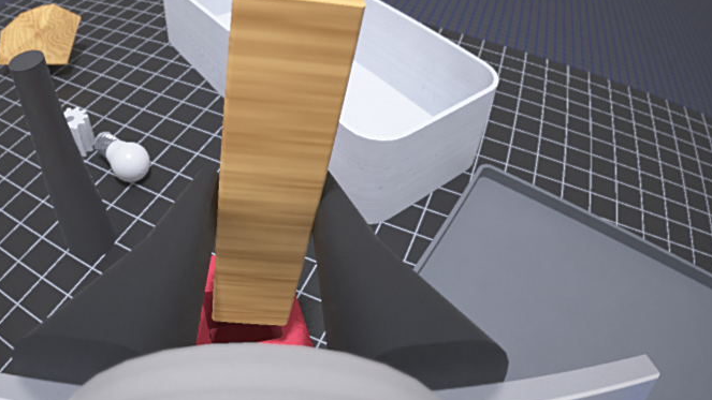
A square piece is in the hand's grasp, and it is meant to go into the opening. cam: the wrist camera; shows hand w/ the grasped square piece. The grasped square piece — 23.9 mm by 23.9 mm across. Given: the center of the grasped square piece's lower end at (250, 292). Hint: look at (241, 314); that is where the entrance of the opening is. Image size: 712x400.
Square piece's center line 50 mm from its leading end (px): (266, 185)
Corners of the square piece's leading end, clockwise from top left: (217, 261), (286, 266), (287, 325), (211, 320)
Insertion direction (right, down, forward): [0.02, 0.76, 0.65]
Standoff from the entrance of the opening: 1.61 cm
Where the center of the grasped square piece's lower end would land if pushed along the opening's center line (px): (252, 316)
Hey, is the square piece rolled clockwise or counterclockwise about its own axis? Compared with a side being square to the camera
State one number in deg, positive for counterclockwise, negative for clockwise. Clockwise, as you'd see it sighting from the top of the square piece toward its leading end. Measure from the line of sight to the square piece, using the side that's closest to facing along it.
5
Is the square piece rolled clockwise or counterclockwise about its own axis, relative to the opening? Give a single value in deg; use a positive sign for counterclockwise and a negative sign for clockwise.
-14
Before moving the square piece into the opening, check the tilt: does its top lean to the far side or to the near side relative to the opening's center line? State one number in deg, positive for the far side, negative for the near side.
1
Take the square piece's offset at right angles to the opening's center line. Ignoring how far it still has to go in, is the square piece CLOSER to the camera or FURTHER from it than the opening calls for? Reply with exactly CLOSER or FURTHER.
CLOSER
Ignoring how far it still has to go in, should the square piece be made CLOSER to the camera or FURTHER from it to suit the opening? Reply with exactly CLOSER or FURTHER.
FURTHER
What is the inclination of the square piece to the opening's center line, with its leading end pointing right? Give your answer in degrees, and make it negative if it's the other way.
-7
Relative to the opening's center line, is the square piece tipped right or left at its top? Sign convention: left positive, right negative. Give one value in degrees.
-7
